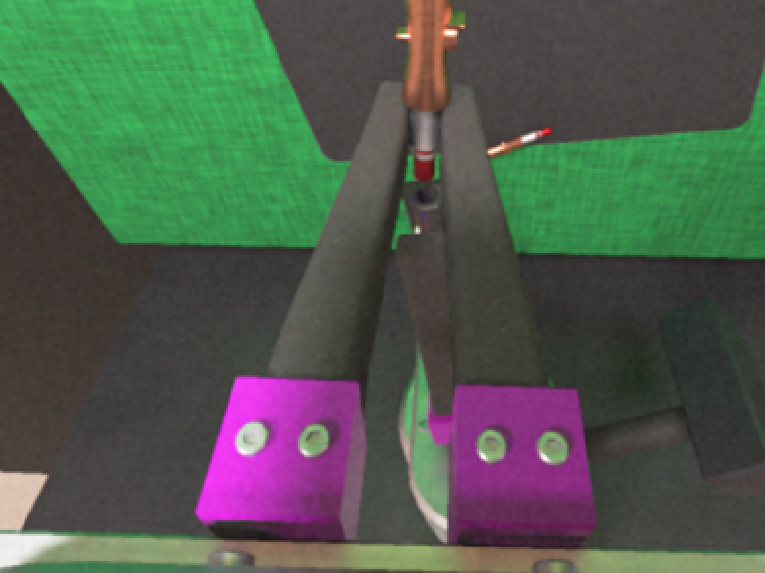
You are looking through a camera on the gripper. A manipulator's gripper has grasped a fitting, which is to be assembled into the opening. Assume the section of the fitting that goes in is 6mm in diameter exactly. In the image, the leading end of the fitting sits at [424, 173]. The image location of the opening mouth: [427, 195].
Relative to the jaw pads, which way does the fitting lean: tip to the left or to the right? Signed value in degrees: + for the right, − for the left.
0.0
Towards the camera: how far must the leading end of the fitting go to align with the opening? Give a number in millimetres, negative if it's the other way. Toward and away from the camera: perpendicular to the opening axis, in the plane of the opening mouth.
1.9
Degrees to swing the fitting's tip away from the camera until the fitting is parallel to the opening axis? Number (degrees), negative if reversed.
-2.8
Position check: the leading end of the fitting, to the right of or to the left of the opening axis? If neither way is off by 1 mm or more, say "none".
none
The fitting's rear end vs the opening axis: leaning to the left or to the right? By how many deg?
10.7° right
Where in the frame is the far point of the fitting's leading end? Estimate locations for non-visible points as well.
[422, 166]
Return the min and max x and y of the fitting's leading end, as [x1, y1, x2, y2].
[413, 166, 435, 182]
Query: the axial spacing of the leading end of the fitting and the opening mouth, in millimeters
6.3
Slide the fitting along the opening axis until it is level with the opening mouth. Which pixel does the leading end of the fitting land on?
[428, 189]
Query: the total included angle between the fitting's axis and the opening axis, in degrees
11.1
